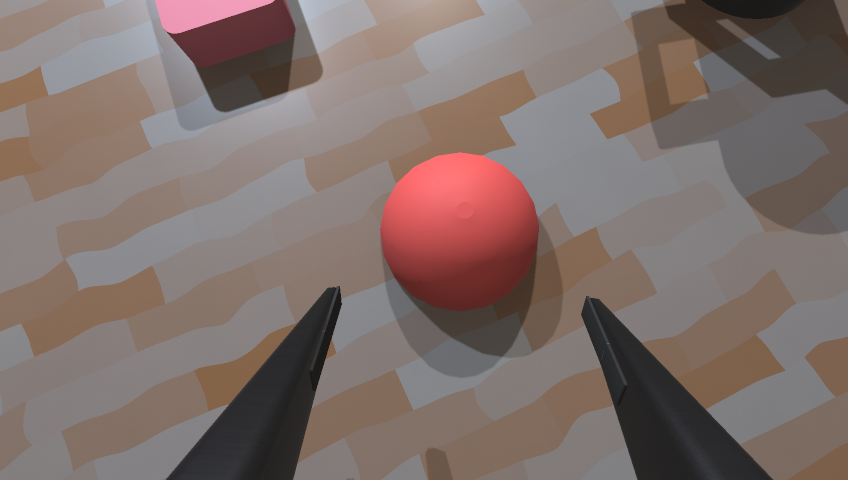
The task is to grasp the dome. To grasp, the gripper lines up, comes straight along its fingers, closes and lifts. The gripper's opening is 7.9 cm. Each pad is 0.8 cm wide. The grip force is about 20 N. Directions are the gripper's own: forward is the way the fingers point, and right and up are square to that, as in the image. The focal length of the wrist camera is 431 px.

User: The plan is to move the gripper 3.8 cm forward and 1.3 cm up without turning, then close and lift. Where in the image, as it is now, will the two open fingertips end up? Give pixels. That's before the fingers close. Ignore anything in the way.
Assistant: (356, 206) and (562, 213)

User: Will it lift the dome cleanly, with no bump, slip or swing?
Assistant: No
